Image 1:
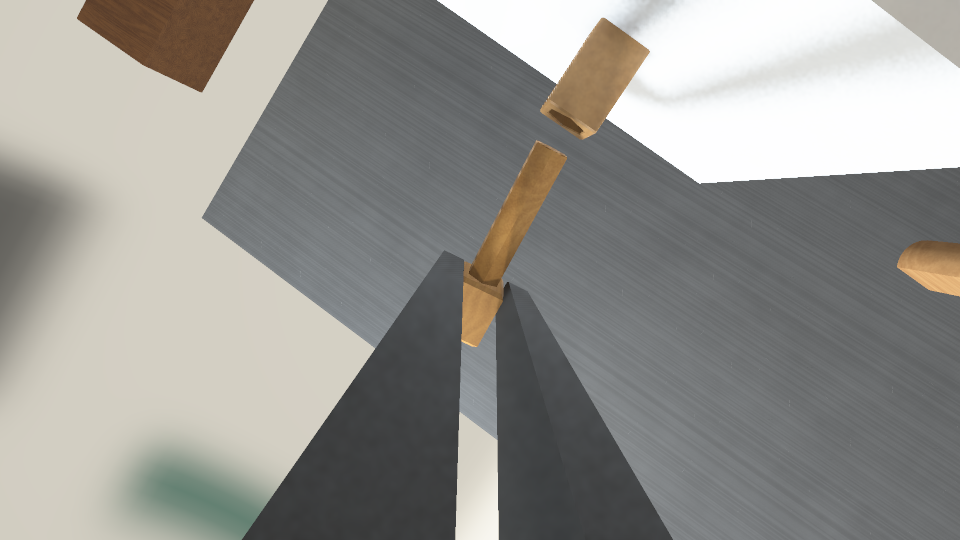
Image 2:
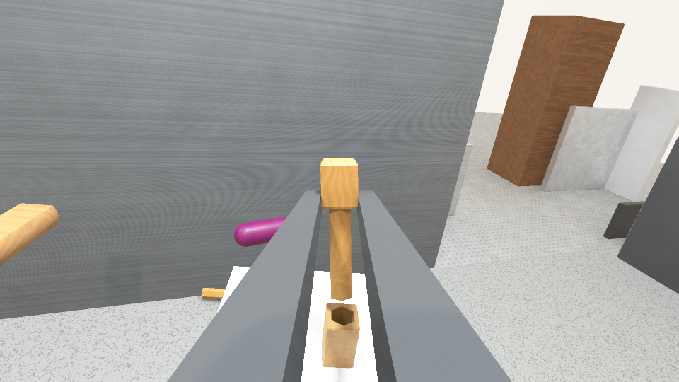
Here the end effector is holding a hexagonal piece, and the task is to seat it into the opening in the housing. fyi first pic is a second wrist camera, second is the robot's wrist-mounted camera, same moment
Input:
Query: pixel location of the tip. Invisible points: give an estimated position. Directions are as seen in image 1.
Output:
[551, 148]
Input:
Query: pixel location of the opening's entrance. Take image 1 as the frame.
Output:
[565, 122]
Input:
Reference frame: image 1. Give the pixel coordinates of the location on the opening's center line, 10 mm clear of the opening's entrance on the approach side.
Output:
[539, 161]
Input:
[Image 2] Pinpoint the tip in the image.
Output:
[341, 295]
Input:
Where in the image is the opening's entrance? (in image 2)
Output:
[342, 315]
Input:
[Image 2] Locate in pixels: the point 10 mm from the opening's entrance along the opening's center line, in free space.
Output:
[345, 293]
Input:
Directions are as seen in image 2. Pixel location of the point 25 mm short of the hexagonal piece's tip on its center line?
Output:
[340, 231]
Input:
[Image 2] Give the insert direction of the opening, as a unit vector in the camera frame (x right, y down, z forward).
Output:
[-0.11, 0.91, 0.41]
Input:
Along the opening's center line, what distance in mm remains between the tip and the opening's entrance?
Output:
5.5 mm
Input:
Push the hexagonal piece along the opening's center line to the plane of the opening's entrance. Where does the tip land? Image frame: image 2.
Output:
[339, 307]
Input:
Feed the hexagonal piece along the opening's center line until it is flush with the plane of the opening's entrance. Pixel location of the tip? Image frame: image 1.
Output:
[565, 127]
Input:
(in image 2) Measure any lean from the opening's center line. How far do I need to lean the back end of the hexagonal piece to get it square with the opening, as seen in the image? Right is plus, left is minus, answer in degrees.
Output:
8°
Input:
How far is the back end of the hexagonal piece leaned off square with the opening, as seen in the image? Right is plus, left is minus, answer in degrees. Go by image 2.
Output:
-8°
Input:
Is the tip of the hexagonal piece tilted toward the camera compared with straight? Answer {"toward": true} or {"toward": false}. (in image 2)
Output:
{"toward": true}
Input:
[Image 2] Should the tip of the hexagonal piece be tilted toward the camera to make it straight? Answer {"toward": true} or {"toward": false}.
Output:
{"toward": false}
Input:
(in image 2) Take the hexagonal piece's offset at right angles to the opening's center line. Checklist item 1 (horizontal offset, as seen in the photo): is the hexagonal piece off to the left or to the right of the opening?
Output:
Left
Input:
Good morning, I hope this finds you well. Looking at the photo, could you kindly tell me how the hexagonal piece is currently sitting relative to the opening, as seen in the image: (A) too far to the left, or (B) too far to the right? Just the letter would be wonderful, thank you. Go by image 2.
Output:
A
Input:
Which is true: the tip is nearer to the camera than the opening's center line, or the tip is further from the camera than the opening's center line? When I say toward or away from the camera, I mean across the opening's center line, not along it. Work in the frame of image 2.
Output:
Further
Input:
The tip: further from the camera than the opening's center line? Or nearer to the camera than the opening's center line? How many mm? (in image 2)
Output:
Further, 4.0 mm
